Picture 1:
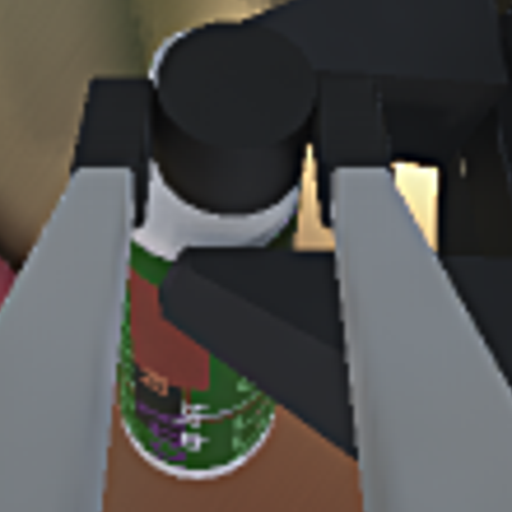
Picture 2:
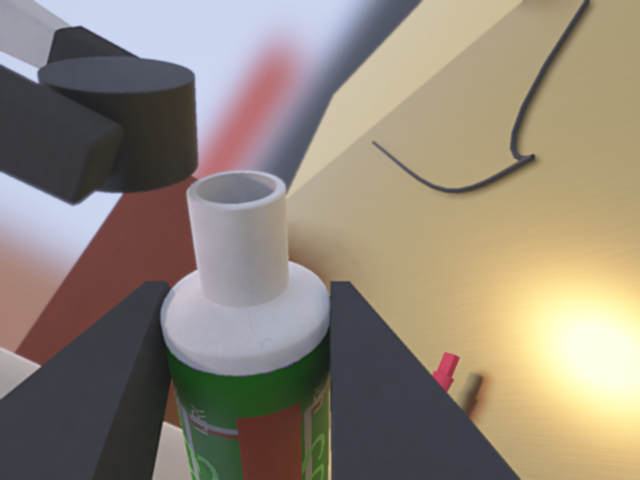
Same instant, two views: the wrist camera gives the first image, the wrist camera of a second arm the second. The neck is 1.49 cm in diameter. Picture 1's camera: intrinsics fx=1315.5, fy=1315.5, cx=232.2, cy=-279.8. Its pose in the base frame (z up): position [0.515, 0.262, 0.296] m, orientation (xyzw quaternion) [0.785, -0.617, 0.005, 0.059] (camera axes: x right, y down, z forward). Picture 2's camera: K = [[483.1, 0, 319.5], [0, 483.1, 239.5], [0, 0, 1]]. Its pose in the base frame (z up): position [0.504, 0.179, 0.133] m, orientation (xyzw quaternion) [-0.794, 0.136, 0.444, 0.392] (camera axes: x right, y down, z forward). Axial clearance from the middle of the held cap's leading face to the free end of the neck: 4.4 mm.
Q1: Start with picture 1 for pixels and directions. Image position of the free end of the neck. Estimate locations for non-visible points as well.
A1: [205, 71]
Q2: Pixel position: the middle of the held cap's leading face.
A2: [229, 150]
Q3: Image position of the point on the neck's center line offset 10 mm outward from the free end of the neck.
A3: [206, 26]
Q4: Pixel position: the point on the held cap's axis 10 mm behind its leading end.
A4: [234, 97]
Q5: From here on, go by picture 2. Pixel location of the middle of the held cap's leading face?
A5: [130, 165]
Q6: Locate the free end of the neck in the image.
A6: [236, 187]
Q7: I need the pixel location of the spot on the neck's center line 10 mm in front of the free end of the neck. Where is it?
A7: [230, 121]
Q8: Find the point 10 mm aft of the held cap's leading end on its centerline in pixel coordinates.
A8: [122, 94]
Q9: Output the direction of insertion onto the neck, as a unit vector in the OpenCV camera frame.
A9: [0.00, 0.87, 0.48]
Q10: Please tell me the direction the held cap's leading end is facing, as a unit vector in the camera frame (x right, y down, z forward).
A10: [-0.09, 0.85, 0.52]
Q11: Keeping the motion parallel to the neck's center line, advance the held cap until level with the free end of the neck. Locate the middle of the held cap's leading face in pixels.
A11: [136, 193]
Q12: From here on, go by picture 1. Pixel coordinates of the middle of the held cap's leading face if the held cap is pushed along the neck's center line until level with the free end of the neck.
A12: [228, 169]
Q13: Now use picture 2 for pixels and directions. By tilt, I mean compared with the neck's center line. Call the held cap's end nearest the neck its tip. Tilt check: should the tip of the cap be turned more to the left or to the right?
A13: right
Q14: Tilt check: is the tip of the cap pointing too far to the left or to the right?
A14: left
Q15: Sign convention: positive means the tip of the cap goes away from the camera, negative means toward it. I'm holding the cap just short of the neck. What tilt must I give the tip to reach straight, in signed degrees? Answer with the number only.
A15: -4
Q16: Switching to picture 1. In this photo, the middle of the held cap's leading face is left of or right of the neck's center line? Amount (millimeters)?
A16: 3.4 mm right
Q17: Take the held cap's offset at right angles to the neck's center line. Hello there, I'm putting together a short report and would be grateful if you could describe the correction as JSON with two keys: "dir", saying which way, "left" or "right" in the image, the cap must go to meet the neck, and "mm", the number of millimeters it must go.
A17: {"dir": "left", "mm": 3.4}
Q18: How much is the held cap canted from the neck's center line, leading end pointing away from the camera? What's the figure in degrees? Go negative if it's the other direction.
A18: -6
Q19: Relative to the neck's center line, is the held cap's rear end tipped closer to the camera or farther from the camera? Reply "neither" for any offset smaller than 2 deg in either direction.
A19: farther
